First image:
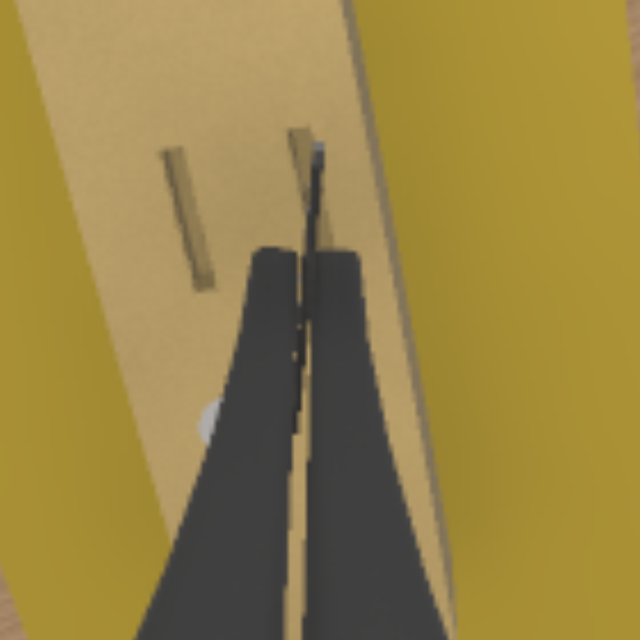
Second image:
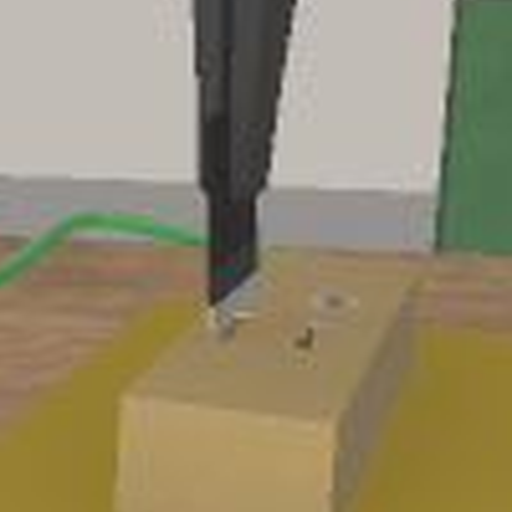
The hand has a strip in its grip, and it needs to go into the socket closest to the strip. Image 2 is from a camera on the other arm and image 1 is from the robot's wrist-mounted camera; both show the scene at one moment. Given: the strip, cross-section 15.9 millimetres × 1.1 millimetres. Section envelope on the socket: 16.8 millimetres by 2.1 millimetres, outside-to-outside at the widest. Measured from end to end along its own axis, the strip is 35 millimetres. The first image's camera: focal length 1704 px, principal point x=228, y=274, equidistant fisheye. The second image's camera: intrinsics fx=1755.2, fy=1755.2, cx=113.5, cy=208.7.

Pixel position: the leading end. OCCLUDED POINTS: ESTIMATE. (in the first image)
x=311, y=218
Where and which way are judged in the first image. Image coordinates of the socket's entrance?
x=313, y=204
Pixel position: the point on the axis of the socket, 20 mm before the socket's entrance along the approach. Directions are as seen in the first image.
x=310, y=312
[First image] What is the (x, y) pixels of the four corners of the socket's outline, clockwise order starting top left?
x=287, y=132, x=308, y=129, x=337, y=273, x=318, y=276
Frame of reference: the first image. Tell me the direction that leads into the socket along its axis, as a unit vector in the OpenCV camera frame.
[0.05, -0.52, 0.85]
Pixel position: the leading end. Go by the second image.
x=234, y=309
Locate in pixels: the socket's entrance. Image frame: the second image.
x=233, y=327
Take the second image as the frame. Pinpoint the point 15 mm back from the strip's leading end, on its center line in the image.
x=232, y=225
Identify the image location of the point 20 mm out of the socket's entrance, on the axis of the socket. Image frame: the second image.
x=240, y=207
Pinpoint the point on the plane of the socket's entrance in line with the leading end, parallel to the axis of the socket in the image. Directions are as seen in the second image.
x=233, y=327
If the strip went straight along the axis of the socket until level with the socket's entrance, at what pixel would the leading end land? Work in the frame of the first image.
x=312, y=203
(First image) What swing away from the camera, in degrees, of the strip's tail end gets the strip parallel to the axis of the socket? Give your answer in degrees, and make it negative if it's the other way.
13
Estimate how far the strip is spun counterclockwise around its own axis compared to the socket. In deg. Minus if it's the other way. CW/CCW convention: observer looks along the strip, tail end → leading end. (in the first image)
-15
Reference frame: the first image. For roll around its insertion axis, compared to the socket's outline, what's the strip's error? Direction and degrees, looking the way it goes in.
Clockwise 15°
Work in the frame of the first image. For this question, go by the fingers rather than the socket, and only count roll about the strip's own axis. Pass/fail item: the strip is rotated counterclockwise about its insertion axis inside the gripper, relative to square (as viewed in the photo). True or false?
False
